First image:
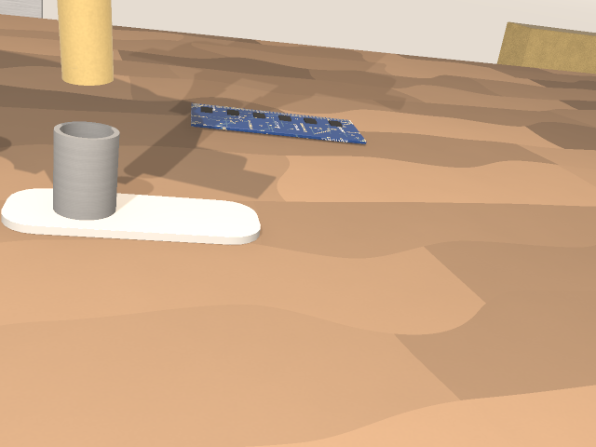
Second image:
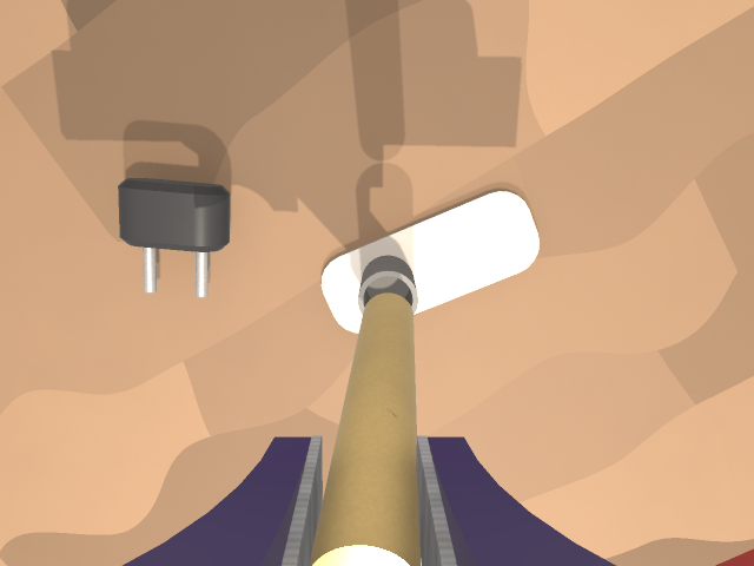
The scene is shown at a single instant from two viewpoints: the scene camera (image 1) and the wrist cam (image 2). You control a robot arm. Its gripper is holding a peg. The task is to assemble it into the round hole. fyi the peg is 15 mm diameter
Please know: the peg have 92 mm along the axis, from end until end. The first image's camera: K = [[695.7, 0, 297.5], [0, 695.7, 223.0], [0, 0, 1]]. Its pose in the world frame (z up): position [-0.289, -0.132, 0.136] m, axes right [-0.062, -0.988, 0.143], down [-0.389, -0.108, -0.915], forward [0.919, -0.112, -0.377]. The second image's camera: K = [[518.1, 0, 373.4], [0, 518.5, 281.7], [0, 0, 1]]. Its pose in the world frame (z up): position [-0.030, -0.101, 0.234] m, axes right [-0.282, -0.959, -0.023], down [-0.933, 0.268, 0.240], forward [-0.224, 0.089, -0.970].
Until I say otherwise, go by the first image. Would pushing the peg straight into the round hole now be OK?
Not yet. Swing the peg's tail end 4 degrees to the right and 3 degrees further from the camera, pivoting on its tip. Then guide it straight in.
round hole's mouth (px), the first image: (87, 130)
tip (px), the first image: (88, 78)
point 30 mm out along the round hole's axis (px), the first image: (90, 32)
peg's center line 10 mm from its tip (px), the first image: (86, 45)
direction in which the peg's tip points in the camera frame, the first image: [-0.09, 0.89, 0.45]
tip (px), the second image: (388, 316)
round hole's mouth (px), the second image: (388, 300)
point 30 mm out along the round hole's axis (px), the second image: (388, 330)
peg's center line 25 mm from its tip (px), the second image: (384, 354)
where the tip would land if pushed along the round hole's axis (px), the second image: (388, 301)
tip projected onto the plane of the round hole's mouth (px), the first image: (86, 130)
